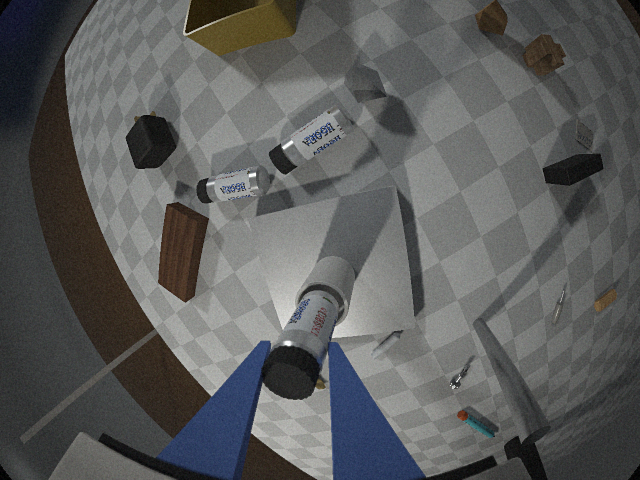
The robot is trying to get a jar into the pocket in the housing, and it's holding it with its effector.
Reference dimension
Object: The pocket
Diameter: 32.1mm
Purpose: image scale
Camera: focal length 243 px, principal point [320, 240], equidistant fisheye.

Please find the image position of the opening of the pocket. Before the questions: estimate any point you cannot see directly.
[321, 306]
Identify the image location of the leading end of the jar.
[320, 306]
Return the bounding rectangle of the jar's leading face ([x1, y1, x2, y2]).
[304, 291, 336, 320]
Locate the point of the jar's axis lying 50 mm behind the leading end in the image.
[299, 354]
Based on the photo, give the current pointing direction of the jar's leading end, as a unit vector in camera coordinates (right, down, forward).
[0.21, -0.25, 0.95]
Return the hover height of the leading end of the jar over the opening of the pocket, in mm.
3.4 mm
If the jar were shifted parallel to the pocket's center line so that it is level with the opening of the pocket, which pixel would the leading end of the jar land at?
[321, 304]
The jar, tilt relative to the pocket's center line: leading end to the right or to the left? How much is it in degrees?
0.0°
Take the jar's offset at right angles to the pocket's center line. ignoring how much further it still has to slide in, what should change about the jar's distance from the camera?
make it farther
